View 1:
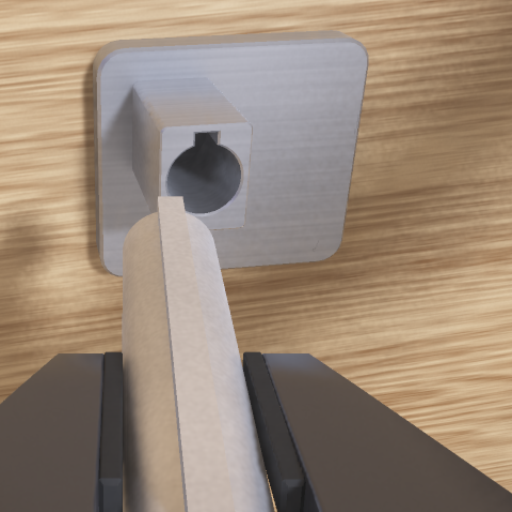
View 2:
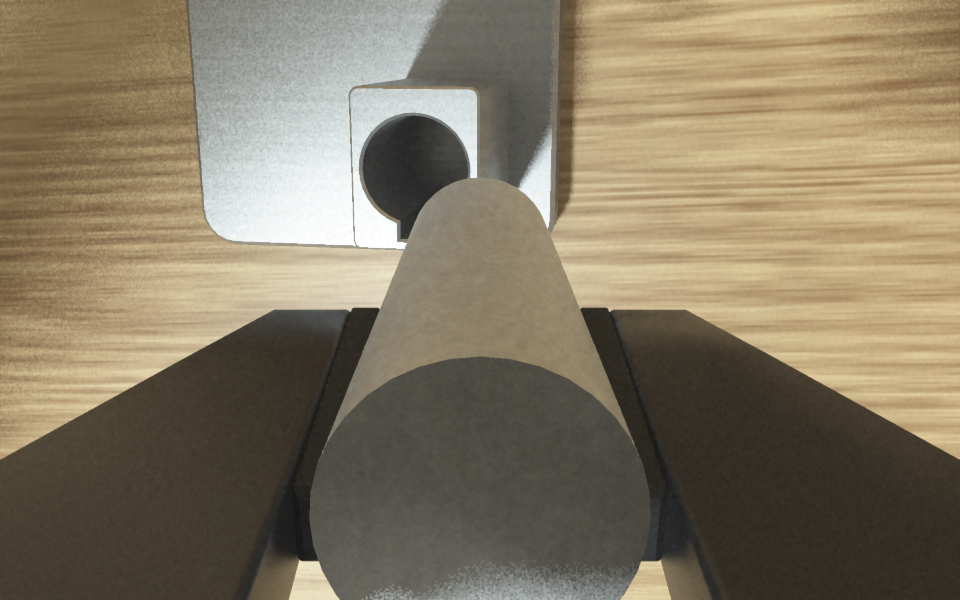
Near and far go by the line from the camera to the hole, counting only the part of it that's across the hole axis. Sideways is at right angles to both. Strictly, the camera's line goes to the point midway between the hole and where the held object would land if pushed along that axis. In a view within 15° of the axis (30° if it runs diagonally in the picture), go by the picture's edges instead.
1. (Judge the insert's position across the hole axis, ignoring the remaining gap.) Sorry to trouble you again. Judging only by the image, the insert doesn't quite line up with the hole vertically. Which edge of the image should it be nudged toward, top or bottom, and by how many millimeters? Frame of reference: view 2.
Top, 3.7 mm
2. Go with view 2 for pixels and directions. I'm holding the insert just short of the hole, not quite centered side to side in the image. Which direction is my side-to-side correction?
Leftward.
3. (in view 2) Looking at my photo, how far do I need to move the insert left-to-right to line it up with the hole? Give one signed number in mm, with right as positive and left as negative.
-16.1 mm
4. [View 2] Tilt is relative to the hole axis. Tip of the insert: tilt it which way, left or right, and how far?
9° to the right
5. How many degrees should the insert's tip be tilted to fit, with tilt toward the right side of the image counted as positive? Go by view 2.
9°
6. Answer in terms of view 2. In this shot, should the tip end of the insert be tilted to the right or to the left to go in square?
It should be tilted to the right.
